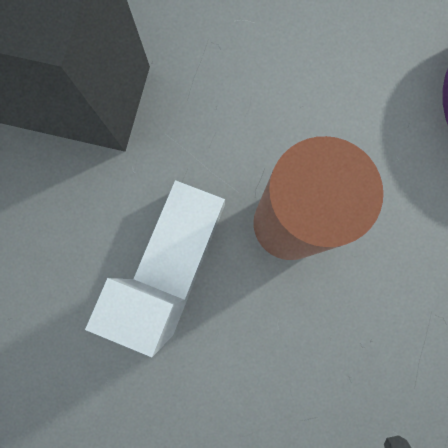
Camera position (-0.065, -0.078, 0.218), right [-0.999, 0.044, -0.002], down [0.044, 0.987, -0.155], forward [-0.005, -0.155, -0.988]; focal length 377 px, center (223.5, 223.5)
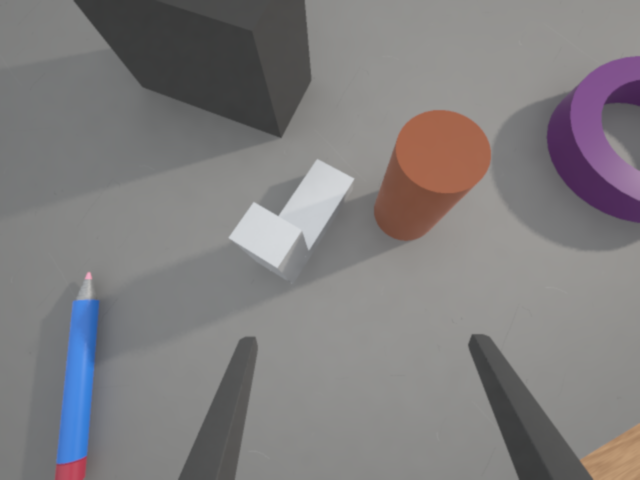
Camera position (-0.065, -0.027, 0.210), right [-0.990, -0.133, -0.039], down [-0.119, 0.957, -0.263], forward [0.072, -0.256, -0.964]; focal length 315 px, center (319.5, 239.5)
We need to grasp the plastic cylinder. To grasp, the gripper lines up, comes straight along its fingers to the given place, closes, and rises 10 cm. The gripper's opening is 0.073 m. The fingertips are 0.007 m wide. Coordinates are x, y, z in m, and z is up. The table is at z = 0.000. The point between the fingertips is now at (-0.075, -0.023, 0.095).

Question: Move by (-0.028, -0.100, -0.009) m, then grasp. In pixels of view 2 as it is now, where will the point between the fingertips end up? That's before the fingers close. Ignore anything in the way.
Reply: (445, 115)

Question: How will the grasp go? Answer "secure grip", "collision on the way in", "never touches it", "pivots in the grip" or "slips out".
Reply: never touches it
